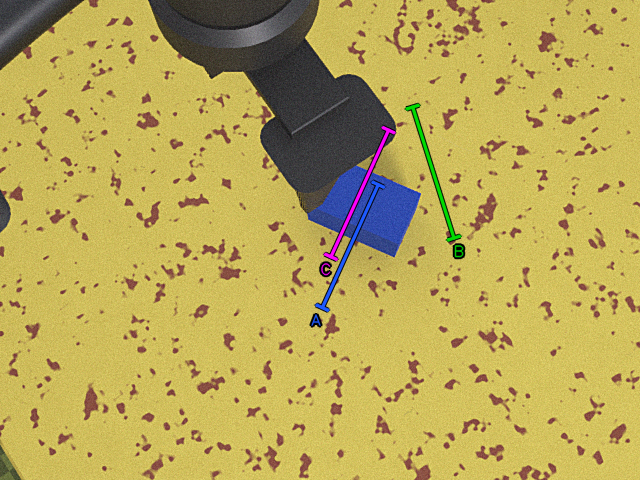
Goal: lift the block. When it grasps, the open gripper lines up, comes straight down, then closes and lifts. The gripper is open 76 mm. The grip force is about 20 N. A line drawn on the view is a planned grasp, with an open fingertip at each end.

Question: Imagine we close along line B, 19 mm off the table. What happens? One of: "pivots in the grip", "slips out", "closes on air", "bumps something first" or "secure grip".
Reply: closes on air
